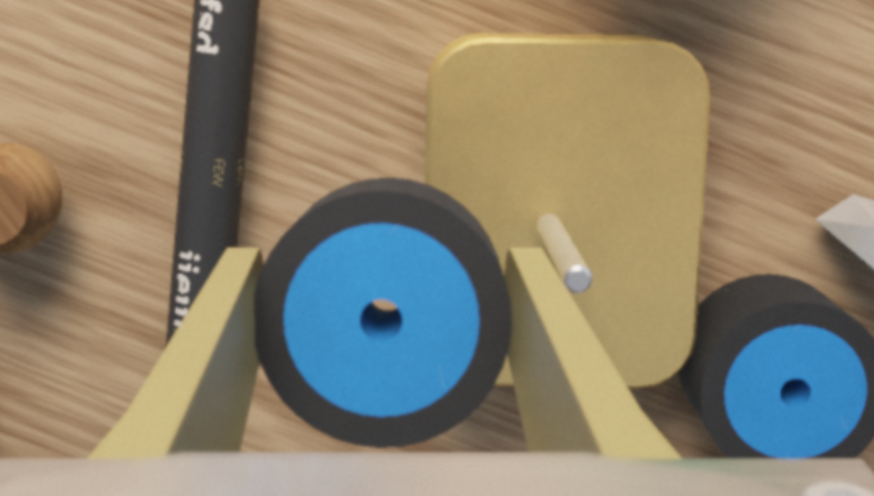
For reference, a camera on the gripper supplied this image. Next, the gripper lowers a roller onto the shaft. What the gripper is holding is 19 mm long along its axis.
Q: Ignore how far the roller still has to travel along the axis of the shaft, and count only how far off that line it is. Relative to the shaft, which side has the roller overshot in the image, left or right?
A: Left

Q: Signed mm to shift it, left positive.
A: -26.9 mm

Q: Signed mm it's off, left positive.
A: 26.9 mm

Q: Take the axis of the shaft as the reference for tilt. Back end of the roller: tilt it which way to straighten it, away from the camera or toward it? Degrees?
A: Away from the camera, 6°

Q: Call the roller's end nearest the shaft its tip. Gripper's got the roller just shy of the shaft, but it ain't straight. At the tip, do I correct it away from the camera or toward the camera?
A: Toward

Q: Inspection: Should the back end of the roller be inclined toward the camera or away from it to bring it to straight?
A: The back end should be inclined 6° away from the camera.
